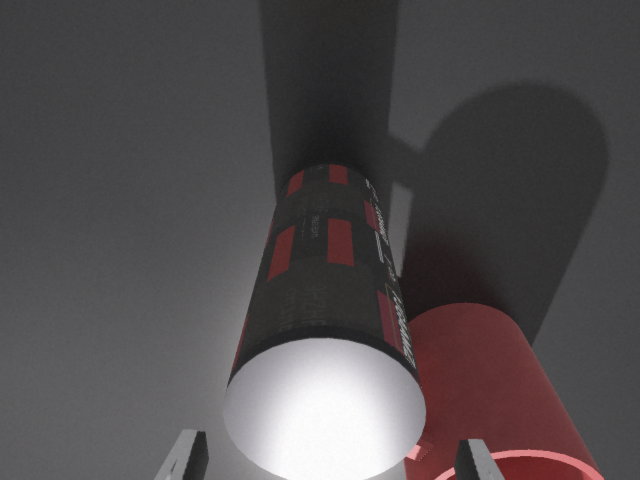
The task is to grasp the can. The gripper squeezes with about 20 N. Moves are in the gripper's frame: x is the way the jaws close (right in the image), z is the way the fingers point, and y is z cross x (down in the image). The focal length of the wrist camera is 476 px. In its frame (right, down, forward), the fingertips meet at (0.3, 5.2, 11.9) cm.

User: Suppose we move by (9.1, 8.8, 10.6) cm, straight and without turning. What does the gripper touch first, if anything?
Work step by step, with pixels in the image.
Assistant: Path of the gripper's tip: (331, 448) to (499, 398)
Height above the table: 14.2 cm to 3.5 cm
After 1.2 cm, a finger hits the can at (237, 425).
Answer: The can
